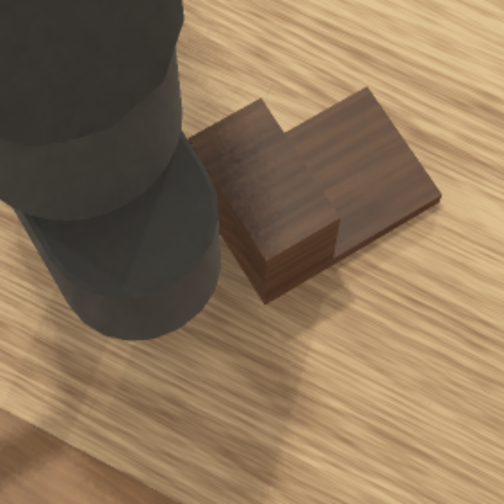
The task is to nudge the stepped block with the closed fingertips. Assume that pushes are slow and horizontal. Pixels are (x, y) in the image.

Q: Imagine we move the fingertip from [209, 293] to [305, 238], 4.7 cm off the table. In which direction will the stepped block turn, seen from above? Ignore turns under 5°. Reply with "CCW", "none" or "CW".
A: CCW

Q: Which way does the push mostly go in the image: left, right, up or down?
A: right
